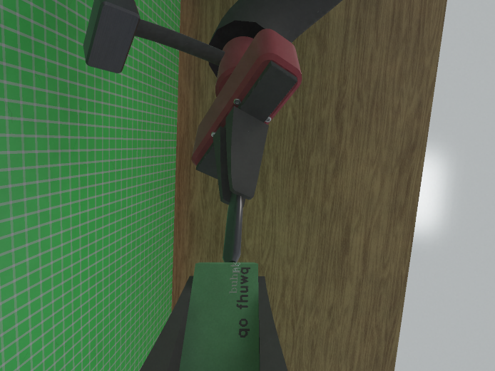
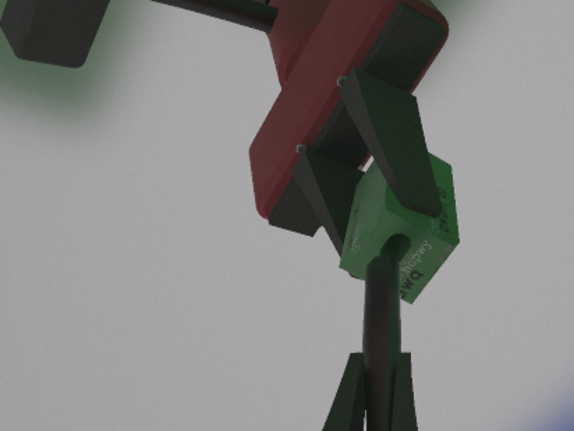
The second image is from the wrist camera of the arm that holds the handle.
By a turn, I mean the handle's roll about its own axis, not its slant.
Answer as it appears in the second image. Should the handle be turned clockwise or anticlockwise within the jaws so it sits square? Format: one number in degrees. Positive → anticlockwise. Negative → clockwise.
-13

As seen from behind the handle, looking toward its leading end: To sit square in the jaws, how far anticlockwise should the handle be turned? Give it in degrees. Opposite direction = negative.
-13

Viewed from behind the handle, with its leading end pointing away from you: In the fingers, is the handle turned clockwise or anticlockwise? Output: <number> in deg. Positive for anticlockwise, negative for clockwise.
13
